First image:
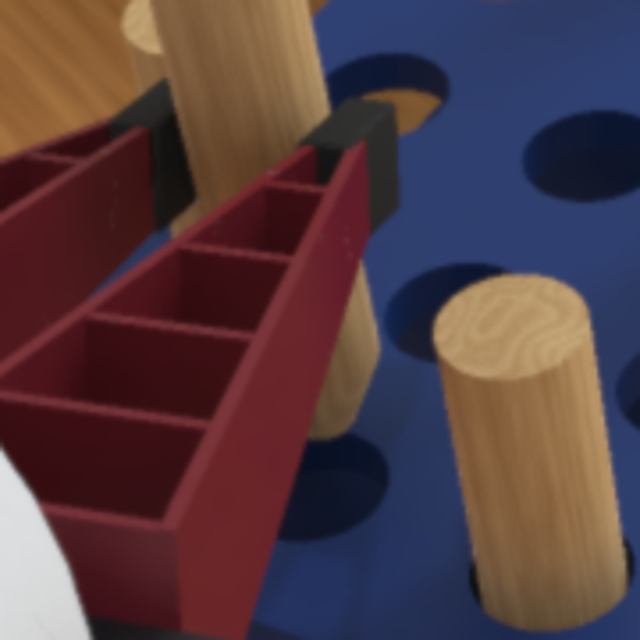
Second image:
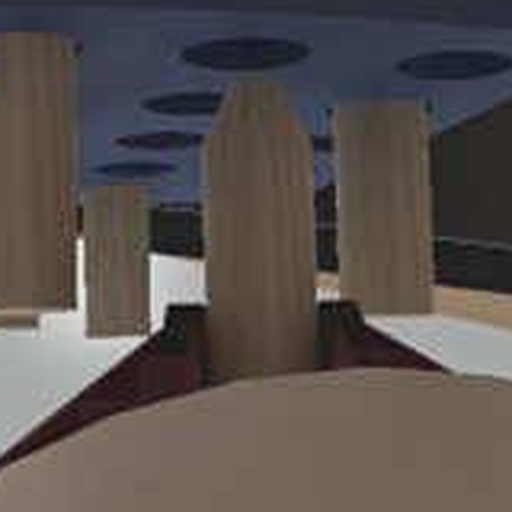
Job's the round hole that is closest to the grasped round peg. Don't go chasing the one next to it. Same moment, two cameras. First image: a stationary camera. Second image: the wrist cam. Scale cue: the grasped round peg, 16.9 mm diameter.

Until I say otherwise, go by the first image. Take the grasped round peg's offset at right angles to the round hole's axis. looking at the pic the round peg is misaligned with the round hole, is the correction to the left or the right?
to the left
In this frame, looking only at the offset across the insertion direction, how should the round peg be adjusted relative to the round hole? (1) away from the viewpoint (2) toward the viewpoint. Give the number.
2
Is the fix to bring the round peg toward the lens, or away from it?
Toward the lens, 8.9 mm.
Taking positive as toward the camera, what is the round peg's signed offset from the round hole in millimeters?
-8.9 mm
